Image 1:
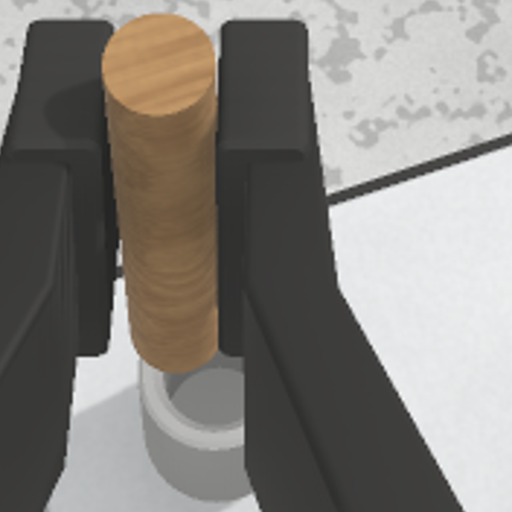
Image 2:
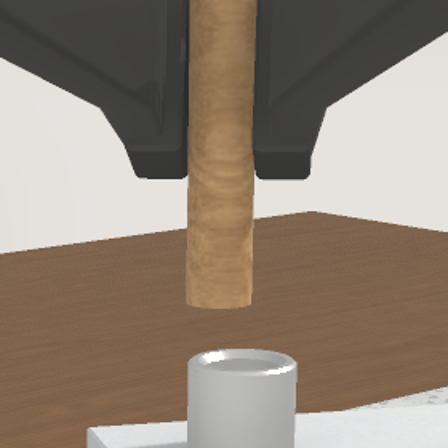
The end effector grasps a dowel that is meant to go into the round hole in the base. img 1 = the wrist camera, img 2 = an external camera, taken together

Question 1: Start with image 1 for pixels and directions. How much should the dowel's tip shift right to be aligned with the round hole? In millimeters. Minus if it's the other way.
3.1
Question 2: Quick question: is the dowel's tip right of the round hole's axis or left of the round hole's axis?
left
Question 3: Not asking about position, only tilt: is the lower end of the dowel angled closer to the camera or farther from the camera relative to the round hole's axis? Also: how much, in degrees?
0°
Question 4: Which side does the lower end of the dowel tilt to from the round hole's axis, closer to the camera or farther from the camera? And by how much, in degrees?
0°
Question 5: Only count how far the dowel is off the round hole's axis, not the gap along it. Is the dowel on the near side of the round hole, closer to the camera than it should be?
No
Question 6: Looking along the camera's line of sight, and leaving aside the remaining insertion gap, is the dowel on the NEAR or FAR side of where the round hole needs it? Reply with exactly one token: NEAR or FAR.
FAR
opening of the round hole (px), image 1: [215, 367]
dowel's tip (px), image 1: [177, 325]
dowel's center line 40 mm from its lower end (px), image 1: [160, 78]
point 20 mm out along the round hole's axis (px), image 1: [210, 261]
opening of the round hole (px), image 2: [242, 360]
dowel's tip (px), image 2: [218, 302]
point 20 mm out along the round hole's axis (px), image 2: [245, 201]
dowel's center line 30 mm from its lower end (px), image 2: [223, 56]
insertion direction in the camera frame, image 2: [0.01, 0.95, 0.32]
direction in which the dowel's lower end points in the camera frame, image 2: [0.01, 0.95, 0.32]
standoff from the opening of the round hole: 7.3 mm
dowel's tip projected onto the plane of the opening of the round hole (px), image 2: [217, 358]
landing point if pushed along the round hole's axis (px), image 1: [180, 361]
